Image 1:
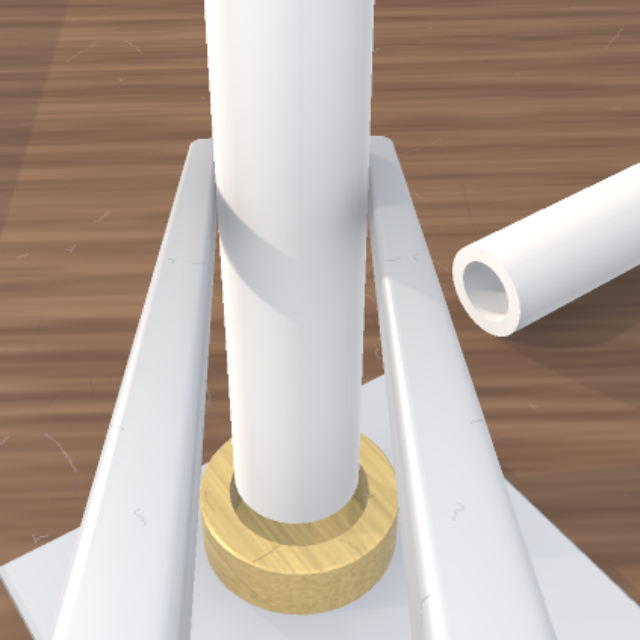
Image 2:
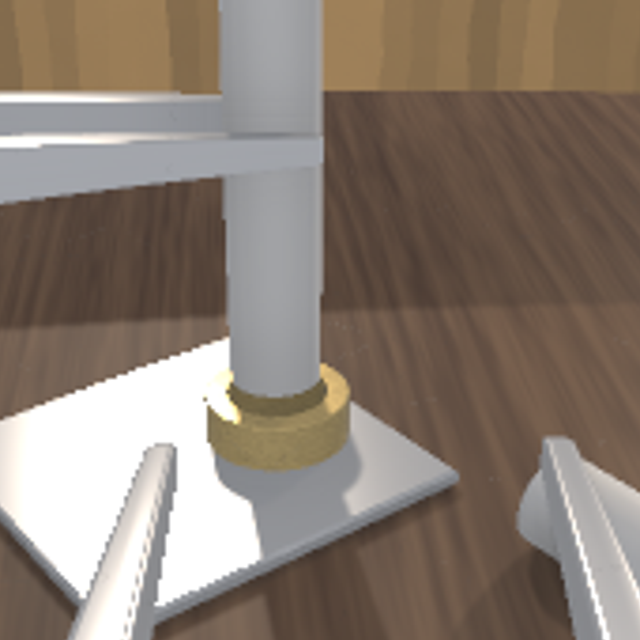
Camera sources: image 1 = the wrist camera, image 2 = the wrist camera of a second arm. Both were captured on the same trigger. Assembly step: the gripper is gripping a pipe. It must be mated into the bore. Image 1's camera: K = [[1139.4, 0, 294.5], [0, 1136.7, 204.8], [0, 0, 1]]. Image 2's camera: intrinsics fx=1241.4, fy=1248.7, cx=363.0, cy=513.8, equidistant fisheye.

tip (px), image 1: x=296, y=473
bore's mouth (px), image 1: x=299, y=488
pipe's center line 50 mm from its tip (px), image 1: x=292, y=236
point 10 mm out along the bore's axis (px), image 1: x=298, y=448
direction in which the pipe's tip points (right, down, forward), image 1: [0.01, 0.81, 0.59]
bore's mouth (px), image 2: x=276, y=390
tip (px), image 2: x=275, y=374
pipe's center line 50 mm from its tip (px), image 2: x=272, y=167
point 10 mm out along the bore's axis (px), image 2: x=276, y=351
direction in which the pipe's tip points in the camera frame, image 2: [-0.02, 0.81, 0.59]
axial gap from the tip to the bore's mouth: 4.0 mm
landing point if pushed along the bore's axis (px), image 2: x=276, y=389
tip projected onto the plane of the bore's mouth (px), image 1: x=296, y=489
